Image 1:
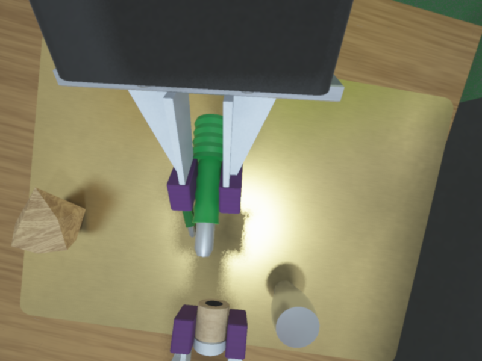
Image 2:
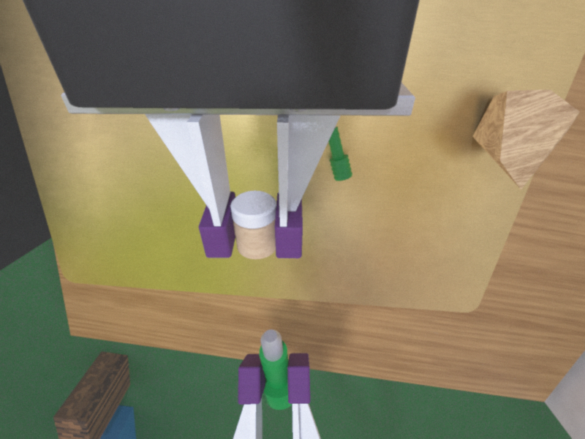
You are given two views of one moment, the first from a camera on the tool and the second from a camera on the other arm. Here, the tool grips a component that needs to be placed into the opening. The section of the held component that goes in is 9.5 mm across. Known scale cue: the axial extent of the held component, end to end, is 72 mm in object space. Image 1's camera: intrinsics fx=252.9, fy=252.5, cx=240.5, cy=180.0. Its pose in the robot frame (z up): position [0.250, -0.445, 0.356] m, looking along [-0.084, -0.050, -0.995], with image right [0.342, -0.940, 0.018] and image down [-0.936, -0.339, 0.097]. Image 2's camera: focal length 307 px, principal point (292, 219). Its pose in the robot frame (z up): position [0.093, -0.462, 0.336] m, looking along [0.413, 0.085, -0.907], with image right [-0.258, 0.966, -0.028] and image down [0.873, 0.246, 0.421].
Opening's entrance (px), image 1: (214, 303)
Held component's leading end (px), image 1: (203, 256)
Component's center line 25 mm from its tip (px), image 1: (207, 206)
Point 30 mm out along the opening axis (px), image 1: (219, 250)
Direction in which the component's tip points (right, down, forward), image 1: [-0.05, 0.97, -0.23]
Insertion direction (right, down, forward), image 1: [-0.09, 0.98, -0.17]
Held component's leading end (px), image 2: (270, 335)
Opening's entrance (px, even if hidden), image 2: (257, 244)
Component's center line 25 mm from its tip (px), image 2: (274, 358)
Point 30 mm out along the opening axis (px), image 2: (261, 286)
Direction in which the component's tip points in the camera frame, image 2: [-0.04, -0.72, -0.69]
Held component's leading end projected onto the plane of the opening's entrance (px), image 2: (267, 295)
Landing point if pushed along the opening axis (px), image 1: (195, 320)

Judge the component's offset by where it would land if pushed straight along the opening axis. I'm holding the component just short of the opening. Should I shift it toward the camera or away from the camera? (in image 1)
I should shift it away from the camera.

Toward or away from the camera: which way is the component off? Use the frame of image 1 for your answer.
Toward the camera

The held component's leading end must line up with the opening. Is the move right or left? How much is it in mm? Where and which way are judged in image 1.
8.5 mm right

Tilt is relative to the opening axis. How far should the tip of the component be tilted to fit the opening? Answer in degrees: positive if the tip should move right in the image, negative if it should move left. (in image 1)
-2°

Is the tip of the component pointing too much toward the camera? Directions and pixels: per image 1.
Yes

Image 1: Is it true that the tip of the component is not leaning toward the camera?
No
